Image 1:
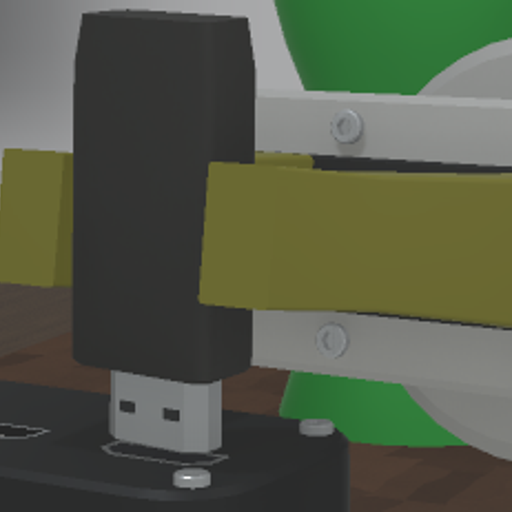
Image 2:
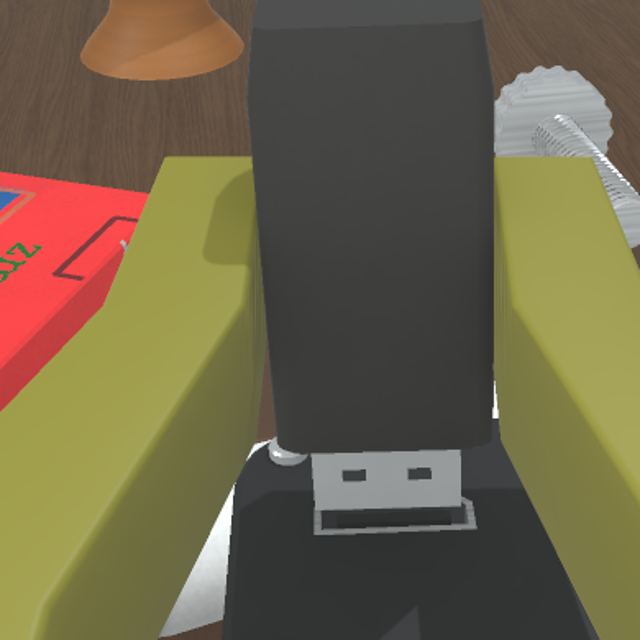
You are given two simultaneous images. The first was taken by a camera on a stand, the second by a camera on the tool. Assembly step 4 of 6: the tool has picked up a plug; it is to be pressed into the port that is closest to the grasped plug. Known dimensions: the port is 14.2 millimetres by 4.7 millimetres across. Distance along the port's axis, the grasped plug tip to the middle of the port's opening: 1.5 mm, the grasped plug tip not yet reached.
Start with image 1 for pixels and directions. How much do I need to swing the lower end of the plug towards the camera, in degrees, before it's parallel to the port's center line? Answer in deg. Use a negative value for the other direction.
1

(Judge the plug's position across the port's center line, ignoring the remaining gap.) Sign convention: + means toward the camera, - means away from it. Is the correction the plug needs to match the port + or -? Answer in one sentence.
The correction is -.

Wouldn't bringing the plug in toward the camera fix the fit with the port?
No

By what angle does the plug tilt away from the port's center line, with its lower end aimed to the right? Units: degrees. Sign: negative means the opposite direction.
-1

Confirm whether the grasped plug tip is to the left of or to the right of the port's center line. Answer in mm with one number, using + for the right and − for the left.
0.1
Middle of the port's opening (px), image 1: (159, 454)
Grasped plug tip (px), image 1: (160, 443)
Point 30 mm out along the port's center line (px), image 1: (157, 197)
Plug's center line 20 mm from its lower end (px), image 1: (162, 272)
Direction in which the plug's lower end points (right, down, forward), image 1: [-0.01, 1.00, 0.07]
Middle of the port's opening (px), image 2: (393, 510)
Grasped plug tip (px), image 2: (388, 494)
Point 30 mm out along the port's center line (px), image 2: (393, 242)
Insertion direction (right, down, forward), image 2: [0.01, 0.90, 0.44]
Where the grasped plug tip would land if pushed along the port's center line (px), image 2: (388, 506)
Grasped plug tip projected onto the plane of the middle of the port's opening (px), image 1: (160, 455)

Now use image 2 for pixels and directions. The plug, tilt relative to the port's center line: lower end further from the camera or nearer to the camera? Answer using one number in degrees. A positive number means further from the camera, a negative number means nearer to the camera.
-1
